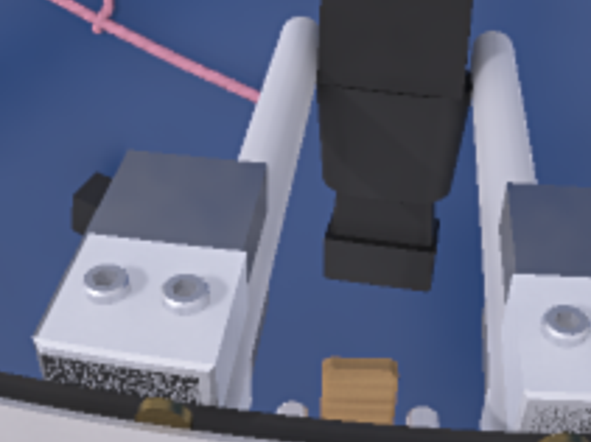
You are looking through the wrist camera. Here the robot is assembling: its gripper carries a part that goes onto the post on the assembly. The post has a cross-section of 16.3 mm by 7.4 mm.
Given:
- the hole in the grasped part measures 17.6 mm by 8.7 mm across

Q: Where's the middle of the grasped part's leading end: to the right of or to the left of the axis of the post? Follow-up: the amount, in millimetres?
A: Right, 2.4 mm
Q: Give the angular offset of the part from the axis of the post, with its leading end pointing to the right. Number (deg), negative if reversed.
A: 0
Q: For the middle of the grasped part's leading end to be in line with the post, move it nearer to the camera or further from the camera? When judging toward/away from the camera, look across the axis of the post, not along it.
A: Further
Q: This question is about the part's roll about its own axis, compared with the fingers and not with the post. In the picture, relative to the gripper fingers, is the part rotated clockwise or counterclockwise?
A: It's rotated clockwise.
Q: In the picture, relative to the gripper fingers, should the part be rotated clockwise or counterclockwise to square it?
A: It should be rotated counterclockwise.
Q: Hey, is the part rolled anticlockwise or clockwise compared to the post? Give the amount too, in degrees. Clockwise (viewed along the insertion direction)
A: Clockwise, 10 degrees
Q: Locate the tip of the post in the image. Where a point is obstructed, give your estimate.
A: [360, 363]
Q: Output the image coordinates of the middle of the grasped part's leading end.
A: [380, 268]
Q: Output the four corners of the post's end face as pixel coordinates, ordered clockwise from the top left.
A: [331, 356], [390, 358], [391, 370], [331, 368]
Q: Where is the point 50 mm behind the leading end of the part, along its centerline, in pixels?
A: [398, 22]
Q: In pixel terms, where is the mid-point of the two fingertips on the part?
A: [396, 49]
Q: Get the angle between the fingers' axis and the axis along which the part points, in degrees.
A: 94 degrees
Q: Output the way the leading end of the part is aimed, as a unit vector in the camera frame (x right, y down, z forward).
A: [-0.04, 0.92, 0.40]
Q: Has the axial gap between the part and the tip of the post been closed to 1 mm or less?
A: No
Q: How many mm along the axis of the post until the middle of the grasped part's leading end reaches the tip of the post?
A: 29.7 mm
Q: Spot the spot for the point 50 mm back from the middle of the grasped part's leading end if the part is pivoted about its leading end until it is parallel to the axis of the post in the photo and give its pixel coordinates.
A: [398, 22]
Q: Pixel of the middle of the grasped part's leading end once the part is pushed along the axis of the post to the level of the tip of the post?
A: [370, 381]
